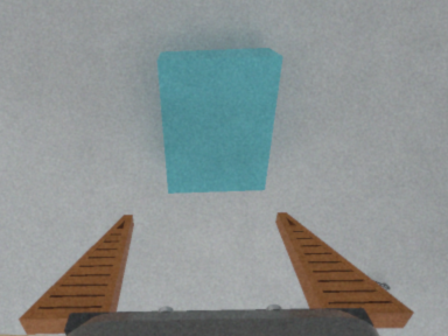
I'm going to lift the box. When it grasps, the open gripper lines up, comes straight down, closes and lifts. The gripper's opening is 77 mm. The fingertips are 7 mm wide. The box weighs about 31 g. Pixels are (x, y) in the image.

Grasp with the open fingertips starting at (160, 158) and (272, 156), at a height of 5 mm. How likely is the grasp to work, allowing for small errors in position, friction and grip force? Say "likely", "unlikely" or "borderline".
likely
